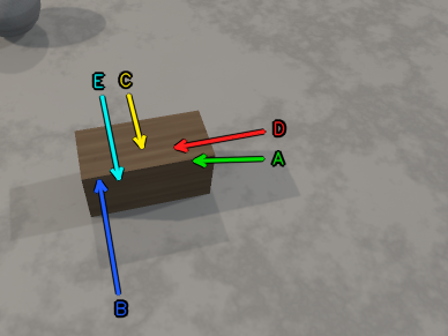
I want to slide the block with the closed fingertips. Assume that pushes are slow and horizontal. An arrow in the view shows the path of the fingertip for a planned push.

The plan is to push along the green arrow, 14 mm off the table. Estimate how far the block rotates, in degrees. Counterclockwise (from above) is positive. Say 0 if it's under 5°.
0
